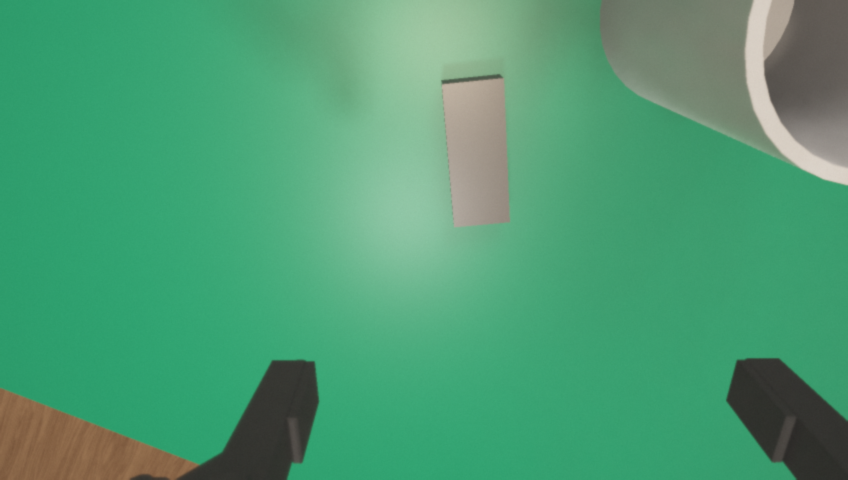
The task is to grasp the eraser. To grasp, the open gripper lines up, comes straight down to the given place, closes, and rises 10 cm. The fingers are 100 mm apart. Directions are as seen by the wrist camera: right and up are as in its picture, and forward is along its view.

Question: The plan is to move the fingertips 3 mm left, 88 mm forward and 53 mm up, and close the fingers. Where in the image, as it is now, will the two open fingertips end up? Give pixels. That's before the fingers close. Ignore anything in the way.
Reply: (353, 193) and (601, 191)

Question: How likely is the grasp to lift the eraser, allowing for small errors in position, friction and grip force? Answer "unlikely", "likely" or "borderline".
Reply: borderline

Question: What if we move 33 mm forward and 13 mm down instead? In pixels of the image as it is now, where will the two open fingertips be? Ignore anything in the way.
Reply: (338, 395) and (668, 394)

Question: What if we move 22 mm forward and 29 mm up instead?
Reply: (332, 258) and (686, 256)

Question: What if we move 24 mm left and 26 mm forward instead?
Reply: (253, 357) and (598, 356)

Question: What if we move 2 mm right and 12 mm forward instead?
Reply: (333, 369) and (711, 367)

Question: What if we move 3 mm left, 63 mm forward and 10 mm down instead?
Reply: (342, 363) and (622, 362)
